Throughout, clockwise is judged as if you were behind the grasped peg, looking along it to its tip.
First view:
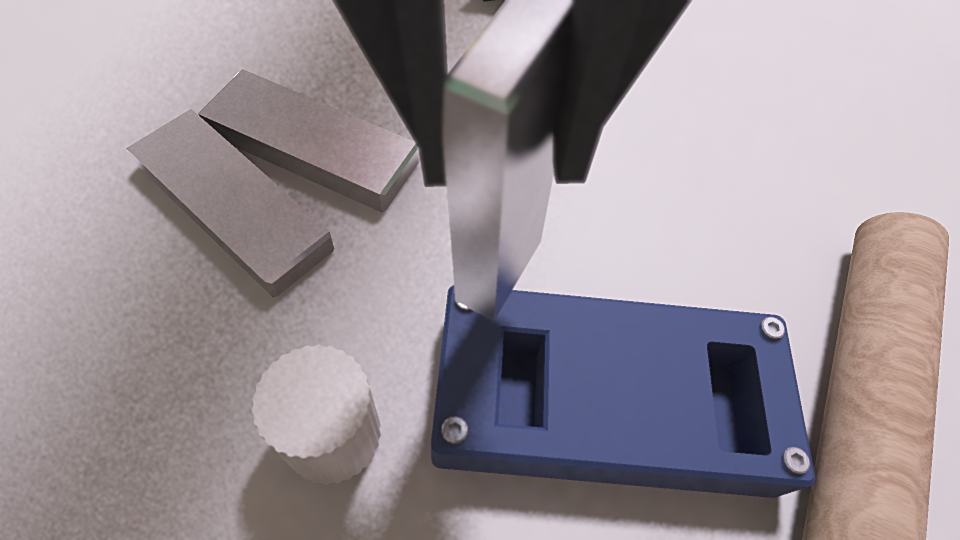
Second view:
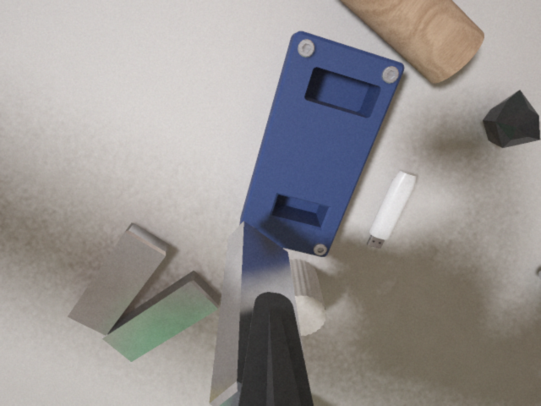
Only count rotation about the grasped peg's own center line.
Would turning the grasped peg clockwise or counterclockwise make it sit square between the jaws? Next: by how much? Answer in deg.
Counterclockwise, 31°
